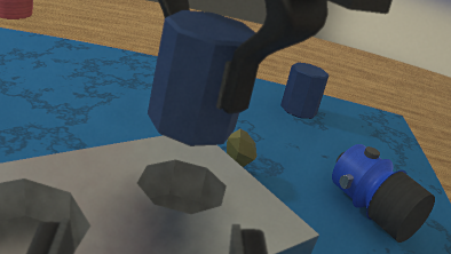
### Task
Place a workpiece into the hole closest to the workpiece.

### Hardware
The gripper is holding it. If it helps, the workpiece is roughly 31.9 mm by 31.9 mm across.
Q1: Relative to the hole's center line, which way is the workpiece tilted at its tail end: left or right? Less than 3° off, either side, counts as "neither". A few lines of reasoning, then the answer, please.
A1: Leading end at (190, 124)
30 mm back along its center line: (207, 53)
If it were straight, that would be at (204, 51)
The difference has a component of 2.8 px right
At about 2.79 px/mm, that's 2.8 / 2.79 = 1.0 mm
Its tail end leans asin(1.0 / 30) = 2° that way, so its leading end points left
Answer: neither

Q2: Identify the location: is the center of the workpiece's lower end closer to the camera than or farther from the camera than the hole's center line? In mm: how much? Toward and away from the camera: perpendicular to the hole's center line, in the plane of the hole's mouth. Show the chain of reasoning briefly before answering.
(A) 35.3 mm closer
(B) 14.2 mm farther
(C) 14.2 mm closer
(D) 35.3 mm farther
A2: Leading end at (190, 124), hole at (182, 184)
Gap along the axis ≈ 18.9 mm
Pushed straight in, it lands at (182, 164)
Its miss has a component of 19.7 px farther from the camera
Scale that way ≈ 1.39 px/mm
Offset = 19.7 / 1.39 = 14.2 mm
Answer: B
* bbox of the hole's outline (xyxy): [138, 160, 225, 212]
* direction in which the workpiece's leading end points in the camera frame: [-0.19, 0.82, 0.54]
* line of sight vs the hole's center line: 55°
